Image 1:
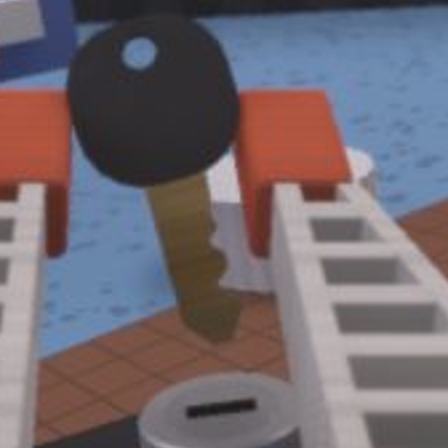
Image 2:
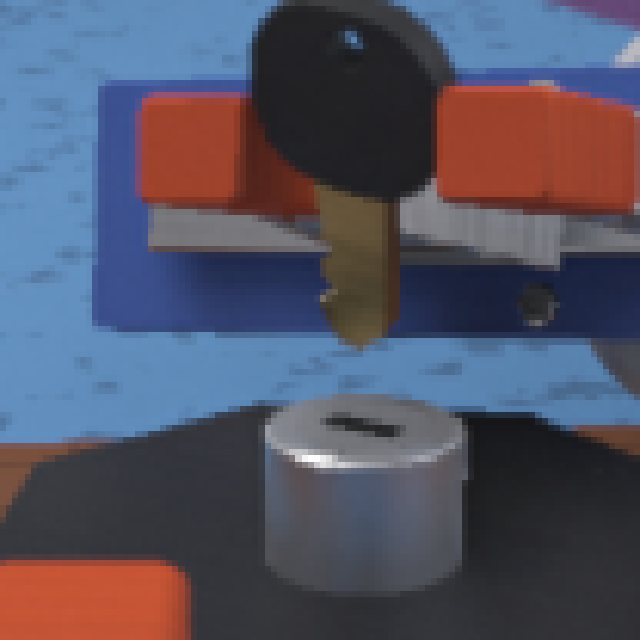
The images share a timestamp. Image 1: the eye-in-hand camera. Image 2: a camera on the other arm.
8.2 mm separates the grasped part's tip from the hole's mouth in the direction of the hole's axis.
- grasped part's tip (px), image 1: (223, 341)
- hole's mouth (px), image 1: (221, 408)
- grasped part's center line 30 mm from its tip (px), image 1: (147, 81)
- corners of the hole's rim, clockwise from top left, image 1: (185, 406), (255, 398), (257, 410), (186, 419)
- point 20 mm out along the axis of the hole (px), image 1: (197, 237)
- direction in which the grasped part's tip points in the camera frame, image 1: [0.27, 0.94, -0.22]
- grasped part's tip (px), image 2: (357, 339)
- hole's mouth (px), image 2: (364, 426)
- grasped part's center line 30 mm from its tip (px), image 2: (353, 73)
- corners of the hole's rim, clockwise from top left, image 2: (319, 424), (335, 414), (408, 428), (393, 439)
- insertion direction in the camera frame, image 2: [-0.01, 0.95, 0.31]
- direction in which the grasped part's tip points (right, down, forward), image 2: [0.01, 0.79, 0.62]
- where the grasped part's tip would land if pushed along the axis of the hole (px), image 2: (357, 420)
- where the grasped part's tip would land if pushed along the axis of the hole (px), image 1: (233, 411)
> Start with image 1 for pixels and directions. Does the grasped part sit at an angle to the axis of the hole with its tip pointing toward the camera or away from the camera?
toward
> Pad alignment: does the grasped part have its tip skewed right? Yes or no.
yes
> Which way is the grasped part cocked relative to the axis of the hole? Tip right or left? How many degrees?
right, 9°
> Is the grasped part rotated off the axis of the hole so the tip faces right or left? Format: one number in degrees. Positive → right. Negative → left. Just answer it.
9
